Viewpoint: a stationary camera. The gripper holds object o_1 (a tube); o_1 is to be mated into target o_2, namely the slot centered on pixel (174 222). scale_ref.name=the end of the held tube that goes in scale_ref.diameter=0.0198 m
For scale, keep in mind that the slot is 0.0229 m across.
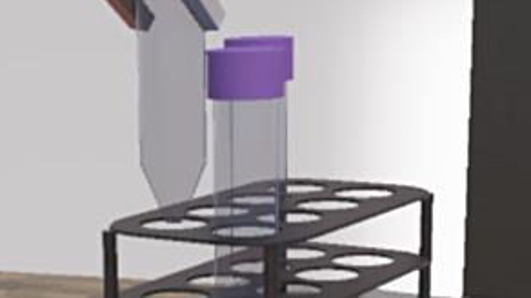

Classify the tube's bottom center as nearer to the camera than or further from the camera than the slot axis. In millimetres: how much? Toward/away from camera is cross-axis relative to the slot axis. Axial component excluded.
Can't tell exactly from this view: probably between 38.0 mm nearer and 24.0 mm nearer. I'd look again from closer, or from another side.

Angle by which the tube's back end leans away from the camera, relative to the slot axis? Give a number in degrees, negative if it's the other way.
0

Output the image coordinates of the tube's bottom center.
(174, 222)

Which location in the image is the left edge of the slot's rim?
(139, 223)

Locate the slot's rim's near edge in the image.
(174, 228)

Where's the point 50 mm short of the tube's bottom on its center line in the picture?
(171, 53)

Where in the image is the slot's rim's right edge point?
(209, 221)

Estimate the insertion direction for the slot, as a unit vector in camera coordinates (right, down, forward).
[0.04, 0.96, 0.27]

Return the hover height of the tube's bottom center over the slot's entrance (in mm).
6.2 mm

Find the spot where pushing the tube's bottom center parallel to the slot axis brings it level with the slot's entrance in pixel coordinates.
(174, 242)

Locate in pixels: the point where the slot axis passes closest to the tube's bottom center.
(173, 203)
